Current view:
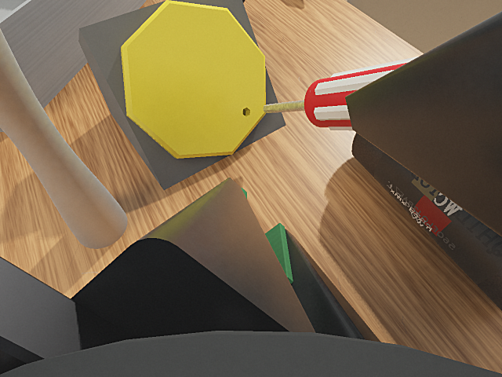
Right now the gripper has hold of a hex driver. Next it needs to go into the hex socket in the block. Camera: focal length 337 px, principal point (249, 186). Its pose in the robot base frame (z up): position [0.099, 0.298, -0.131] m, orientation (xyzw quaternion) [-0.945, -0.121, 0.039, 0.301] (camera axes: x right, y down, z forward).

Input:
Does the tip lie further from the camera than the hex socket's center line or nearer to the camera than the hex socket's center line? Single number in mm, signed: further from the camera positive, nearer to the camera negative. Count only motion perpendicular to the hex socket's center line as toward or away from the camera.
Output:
7
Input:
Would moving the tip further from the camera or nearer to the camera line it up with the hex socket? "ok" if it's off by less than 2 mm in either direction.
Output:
Nearer
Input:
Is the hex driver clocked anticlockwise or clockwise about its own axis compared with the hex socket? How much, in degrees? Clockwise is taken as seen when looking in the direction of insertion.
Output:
Hard to tell from this view: somewhere between 18° clockwise and 14° anticlockwise. I'd look again from closer, or from another side.
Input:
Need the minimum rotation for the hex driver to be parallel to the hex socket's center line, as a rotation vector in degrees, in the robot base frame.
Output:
[0, 0, 0]
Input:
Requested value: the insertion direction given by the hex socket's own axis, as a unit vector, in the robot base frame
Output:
[-0.60, 0.50, -0.62]
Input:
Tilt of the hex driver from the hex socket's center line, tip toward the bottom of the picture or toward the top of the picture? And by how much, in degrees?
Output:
0°
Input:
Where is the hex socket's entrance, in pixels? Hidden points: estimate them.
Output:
(246, 112)
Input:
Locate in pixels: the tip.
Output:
(266, 108)
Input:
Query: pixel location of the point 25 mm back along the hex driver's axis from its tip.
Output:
(292, 106)
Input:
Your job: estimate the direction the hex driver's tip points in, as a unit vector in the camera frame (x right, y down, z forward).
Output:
[-0.45, -0.16, 0.88]
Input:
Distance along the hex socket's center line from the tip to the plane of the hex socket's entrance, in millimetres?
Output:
11 mm
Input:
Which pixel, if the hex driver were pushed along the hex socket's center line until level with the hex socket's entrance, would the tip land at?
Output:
(256, 109)
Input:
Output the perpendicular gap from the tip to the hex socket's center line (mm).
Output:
7
